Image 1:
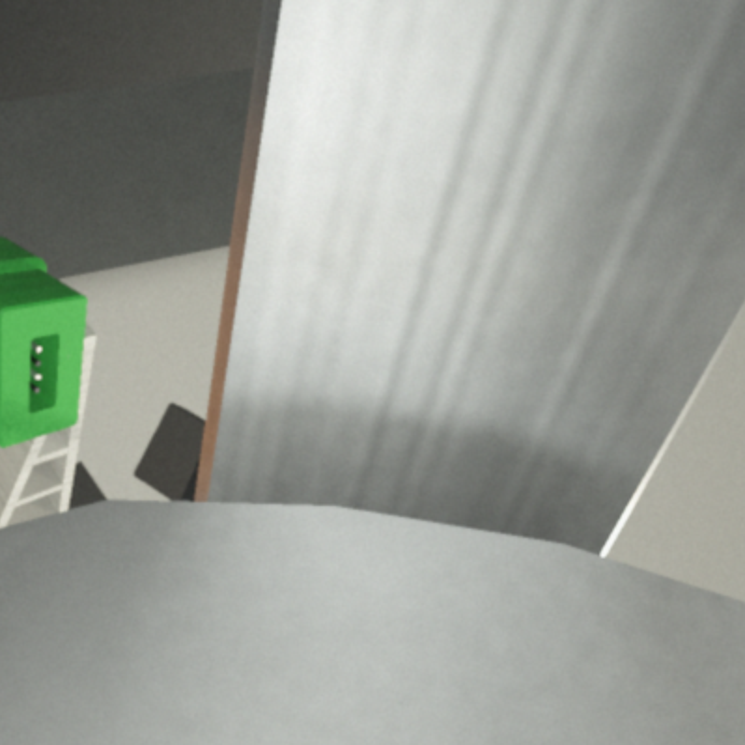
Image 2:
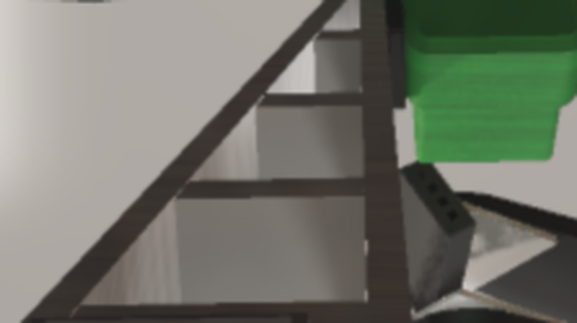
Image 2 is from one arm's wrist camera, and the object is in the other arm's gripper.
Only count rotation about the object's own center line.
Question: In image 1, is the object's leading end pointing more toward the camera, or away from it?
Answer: away
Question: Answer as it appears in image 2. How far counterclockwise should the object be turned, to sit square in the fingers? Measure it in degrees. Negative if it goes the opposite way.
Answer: -30
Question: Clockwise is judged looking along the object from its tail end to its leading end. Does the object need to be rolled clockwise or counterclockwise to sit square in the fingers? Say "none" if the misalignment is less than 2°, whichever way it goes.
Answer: counterclockwise
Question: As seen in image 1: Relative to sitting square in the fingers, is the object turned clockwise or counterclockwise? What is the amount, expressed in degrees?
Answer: clockwise, 30°
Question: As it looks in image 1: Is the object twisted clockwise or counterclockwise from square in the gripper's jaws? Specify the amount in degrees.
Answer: clockwise, 30°
